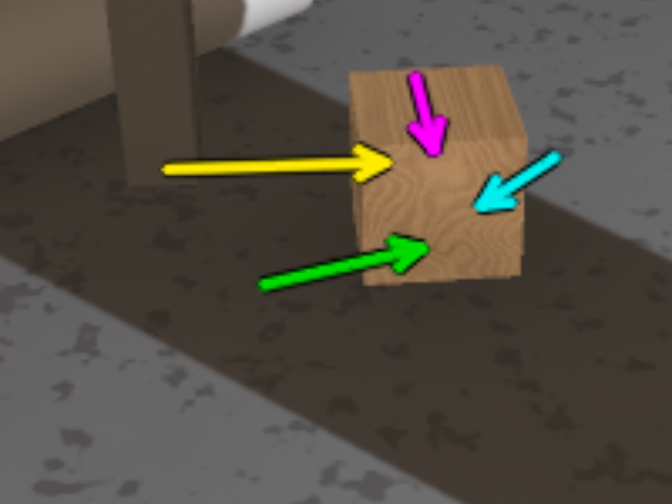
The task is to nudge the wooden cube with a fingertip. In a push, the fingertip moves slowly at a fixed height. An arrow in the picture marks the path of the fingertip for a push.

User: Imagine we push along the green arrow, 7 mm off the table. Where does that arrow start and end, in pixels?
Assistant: From [263, 284] to [421, 248]

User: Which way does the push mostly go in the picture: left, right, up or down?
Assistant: right

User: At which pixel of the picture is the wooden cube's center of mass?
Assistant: [433, 173]

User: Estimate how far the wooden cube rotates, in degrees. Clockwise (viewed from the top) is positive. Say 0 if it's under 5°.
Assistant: -23
